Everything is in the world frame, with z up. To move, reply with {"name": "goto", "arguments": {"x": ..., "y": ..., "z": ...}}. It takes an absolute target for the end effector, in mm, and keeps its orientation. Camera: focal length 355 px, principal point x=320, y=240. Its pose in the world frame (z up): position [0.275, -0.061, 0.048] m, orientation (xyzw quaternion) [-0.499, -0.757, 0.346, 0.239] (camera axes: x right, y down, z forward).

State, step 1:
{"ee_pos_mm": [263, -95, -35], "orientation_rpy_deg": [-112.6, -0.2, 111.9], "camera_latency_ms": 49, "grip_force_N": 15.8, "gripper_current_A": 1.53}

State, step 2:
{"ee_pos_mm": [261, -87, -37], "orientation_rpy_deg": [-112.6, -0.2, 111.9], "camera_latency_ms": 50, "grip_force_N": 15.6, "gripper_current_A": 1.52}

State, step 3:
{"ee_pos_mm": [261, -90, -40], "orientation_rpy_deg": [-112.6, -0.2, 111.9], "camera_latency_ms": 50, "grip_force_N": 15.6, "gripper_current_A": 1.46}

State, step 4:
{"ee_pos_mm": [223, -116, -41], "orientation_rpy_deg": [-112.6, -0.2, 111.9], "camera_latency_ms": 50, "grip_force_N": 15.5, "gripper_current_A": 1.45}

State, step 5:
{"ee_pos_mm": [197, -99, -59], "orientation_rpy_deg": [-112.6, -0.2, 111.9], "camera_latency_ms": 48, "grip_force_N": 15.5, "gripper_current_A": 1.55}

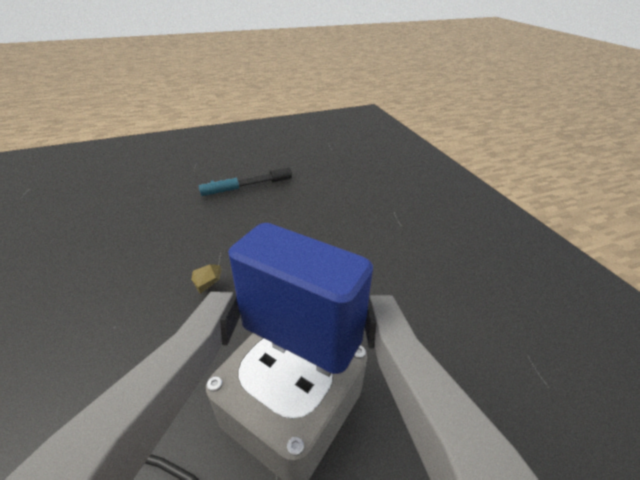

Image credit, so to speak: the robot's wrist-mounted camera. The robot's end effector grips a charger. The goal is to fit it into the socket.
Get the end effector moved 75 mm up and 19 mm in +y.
{"name": "goto", "arguments": {"x": 197, "y": -80, "z": 16}}
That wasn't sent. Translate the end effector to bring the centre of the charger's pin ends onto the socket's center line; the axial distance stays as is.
{"name": "goto", "arguments": {"x": 195, "y": -109, "z": -59}}
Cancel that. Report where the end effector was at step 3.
[261, -90, -40]
